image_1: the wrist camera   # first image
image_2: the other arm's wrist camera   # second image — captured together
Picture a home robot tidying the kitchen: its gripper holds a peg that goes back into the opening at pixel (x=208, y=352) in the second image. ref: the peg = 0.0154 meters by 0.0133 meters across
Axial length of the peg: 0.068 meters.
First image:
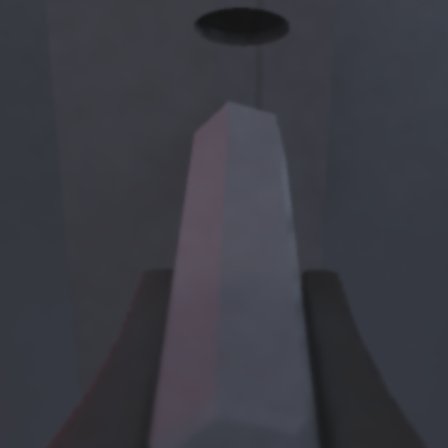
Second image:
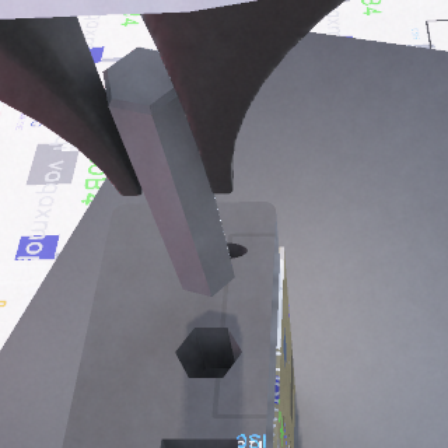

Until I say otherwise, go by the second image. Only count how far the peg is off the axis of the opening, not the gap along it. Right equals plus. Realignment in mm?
-4 mm
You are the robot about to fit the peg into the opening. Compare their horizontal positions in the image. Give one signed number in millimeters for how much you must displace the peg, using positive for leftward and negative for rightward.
+4 mm
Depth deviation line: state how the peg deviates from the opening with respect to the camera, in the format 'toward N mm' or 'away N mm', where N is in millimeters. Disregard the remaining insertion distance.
away 16 mm
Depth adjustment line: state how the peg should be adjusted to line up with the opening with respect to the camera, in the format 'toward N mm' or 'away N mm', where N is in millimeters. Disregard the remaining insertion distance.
toward 16 mm
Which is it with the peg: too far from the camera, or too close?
Too far from the camera, 16 mm.
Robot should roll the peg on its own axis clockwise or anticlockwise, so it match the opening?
anticlockwise
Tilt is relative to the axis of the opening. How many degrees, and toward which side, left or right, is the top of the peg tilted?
3 degrees, left
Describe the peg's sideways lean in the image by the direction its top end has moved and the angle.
Left, 3°
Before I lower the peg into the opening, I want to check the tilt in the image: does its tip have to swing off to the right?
No
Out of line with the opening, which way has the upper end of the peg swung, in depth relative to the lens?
Toward the lens
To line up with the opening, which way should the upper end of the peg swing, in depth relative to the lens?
Away from the lens
